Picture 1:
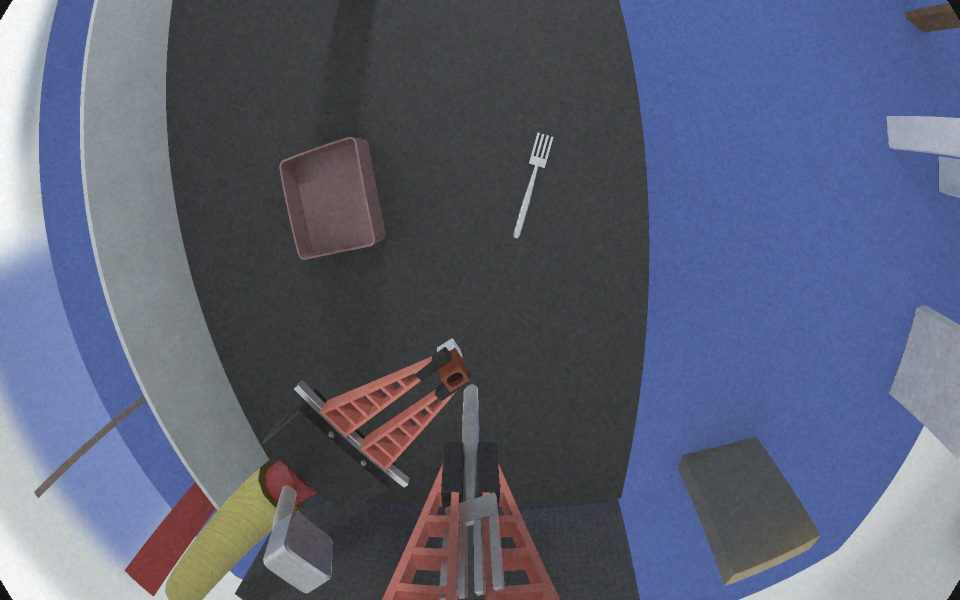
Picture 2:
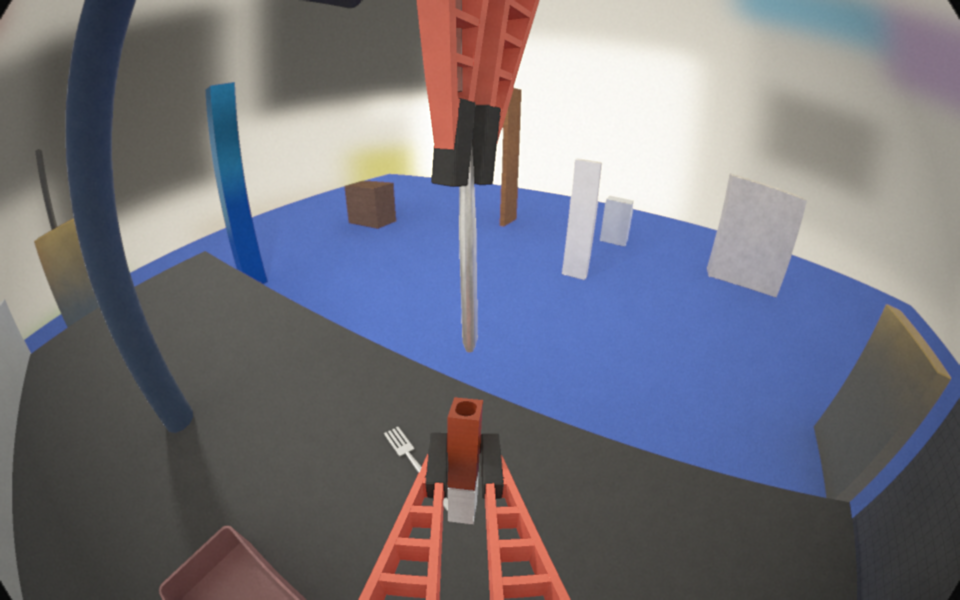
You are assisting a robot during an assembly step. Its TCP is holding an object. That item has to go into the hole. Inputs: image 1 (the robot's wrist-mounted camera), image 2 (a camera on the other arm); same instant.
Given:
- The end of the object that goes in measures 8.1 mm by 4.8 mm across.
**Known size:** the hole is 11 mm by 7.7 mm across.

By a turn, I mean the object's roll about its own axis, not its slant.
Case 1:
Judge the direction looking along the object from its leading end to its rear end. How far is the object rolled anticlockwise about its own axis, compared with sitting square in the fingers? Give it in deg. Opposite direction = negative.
-26
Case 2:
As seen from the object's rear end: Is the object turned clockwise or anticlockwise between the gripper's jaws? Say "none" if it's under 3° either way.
anticlockwise
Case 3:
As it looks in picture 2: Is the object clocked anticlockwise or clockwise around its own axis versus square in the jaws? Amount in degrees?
26° anticlockwise
